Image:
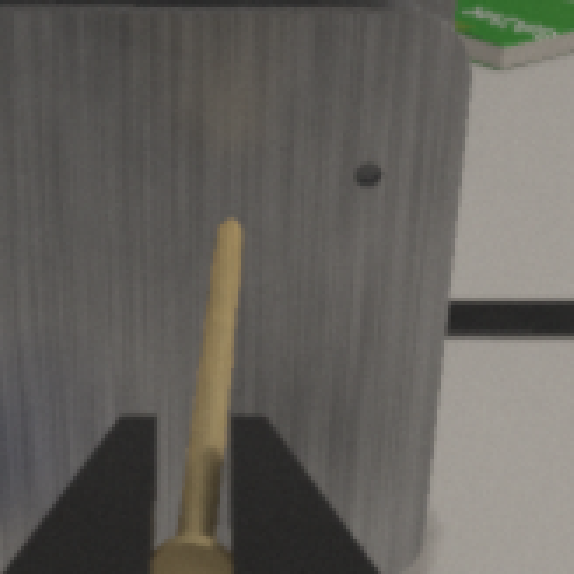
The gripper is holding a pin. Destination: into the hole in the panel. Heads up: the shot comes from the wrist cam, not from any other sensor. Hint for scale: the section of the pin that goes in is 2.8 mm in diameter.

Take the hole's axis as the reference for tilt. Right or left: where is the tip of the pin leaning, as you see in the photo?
right
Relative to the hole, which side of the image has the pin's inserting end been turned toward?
Right
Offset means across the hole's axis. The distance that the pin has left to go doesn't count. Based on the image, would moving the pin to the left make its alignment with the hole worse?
Yes
